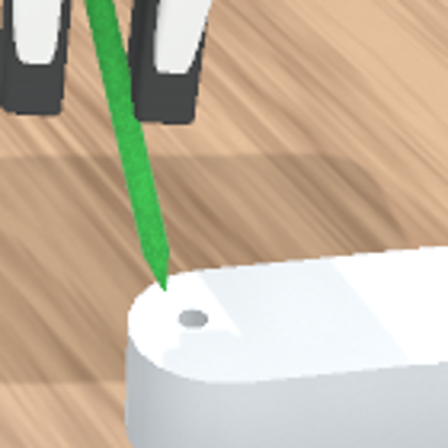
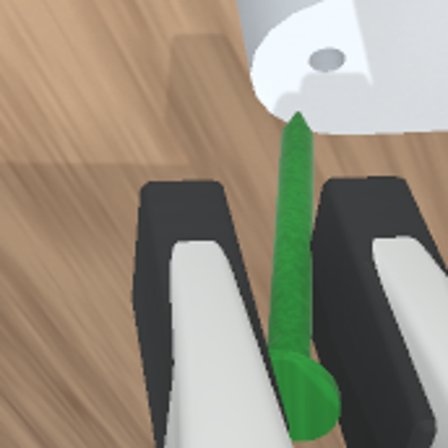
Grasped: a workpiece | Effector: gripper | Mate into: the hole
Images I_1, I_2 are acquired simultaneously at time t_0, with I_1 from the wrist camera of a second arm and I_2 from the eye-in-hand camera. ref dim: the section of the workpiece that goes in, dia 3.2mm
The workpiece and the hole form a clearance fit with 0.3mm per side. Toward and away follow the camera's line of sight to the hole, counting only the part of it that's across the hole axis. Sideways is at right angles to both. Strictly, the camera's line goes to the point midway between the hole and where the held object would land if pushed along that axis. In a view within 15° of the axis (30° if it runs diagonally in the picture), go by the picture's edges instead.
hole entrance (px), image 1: (192, 318)
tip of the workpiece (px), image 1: (164, 290)
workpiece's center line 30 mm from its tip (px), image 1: (107, 38)
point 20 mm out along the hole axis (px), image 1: (201, 176)
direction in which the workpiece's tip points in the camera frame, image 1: [0.22, 0.87, 0.43]
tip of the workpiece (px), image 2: (298, 113)
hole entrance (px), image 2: (327, 60)
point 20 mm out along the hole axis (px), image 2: (370, 218)
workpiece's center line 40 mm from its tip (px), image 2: (287, 396)
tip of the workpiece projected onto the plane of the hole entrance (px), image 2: (288, 72)
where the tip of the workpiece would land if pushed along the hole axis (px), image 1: (163, 330)
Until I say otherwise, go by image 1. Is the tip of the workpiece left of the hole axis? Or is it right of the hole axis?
left
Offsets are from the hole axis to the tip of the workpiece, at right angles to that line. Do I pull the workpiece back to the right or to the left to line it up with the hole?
right
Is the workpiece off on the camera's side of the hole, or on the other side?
the camera's side
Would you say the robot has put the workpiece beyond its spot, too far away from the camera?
No
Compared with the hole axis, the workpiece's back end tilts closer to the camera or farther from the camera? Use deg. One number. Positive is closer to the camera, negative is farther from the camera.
-17
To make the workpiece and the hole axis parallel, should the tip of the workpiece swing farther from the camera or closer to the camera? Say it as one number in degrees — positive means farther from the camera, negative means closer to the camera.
+17
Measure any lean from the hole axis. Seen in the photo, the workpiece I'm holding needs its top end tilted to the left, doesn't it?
No
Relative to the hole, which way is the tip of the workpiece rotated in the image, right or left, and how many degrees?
Right, 15 degrees
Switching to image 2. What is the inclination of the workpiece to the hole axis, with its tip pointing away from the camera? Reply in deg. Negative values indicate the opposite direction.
+22
